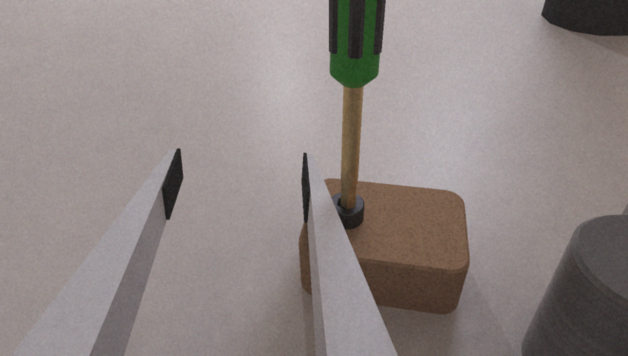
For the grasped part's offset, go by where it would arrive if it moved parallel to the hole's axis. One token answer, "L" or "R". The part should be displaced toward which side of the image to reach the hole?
L
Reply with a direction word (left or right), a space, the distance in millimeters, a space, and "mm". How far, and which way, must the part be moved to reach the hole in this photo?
left 1 mm
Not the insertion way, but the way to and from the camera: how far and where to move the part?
1 mm farther from the camera
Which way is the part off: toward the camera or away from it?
Toward the camera, 1 mm.
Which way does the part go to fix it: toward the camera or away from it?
Away from the camera, 1 mm.
